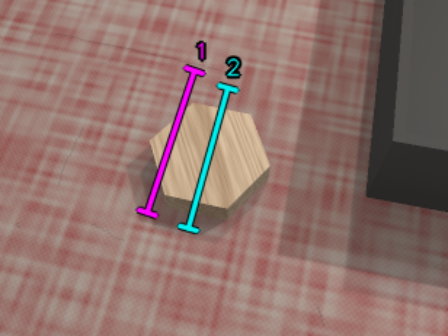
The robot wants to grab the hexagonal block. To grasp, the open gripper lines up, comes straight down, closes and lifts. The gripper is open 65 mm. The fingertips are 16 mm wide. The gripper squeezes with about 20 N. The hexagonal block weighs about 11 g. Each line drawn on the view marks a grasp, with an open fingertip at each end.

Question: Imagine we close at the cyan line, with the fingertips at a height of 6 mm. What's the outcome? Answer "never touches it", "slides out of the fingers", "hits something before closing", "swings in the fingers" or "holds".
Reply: holds
